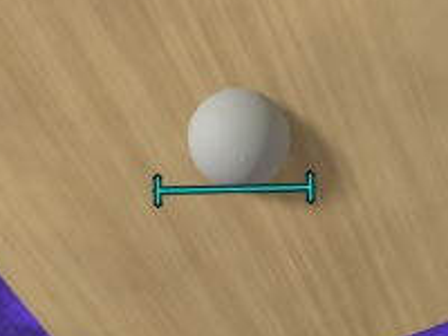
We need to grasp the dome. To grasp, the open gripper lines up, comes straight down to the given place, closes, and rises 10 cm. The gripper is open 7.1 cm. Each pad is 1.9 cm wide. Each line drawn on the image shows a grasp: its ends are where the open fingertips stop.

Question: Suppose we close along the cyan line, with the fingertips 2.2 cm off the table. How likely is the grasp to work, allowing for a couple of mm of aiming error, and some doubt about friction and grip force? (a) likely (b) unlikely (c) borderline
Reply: b
